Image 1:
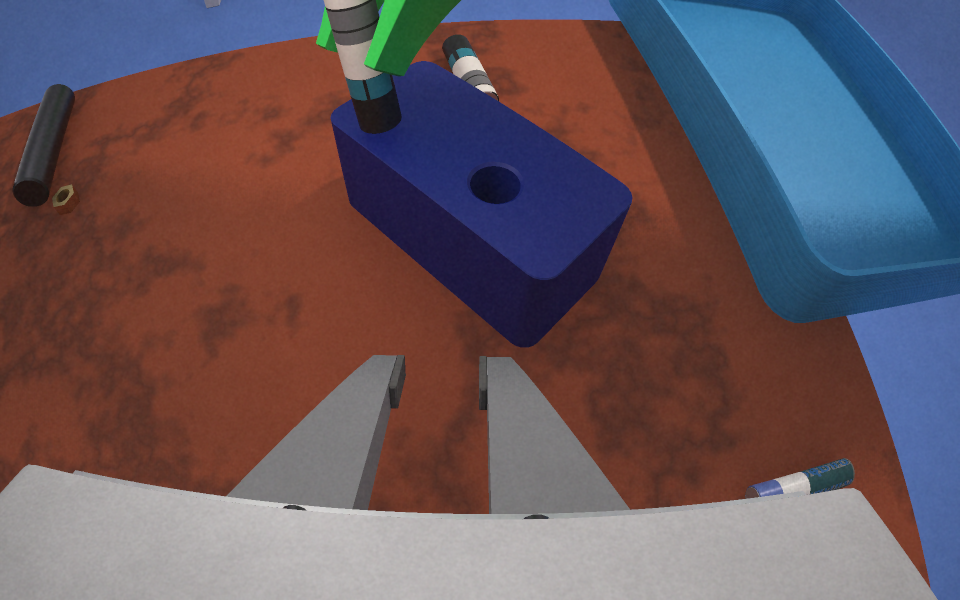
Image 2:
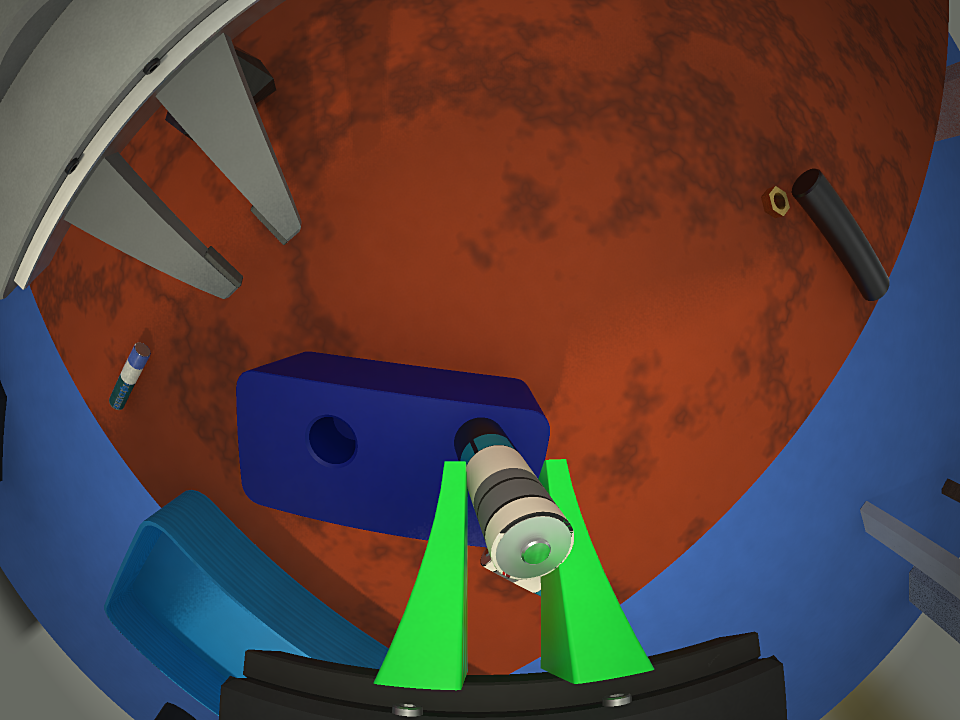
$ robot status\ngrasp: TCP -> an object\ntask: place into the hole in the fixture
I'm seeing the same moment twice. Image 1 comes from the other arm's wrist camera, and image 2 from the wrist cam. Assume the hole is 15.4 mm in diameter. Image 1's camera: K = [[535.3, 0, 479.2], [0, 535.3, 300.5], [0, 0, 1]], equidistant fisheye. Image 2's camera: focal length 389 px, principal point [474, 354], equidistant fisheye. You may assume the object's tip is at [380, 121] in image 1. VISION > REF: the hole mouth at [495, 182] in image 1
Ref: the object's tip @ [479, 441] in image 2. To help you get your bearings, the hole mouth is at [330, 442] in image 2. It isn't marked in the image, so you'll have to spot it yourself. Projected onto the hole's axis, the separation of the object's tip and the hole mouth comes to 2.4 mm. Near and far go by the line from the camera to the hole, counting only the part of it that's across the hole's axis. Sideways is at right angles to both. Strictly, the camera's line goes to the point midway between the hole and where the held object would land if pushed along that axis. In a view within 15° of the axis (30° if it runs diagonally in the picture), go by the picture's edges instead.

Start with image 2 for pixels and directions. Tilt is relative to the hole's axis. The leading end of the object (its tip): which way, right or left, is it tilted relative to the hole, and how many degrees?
Left, 9°
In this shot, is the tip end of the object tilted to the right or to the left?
It's tilted to the left.
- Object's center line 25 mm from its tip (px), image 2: [499, 482]
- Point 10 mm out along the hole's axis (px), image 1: [497, 159]
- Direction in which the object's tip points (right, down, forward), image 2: [-0.17, -0.15, 0.97]
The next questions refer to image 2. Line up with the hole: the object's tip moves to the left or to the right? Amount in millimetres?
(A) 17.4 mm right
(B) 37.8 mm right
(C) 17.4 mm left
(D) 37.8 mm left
D
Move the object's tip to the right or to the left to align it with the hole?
Left
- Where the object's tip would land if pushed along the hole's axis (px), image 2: [479, 438]
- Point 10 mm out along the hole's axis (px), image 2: [318, 454]
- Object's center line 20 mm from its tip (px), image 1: [367, 70]
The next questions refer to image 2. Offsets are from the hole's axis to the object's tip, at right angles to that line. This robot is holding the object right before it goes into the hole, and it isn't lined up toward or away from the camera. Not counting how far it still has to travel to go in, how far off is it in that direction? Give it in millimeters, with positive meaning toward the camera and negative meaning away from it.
+23.5 mm
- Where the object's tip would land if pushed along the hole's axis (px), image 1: [381, 127]
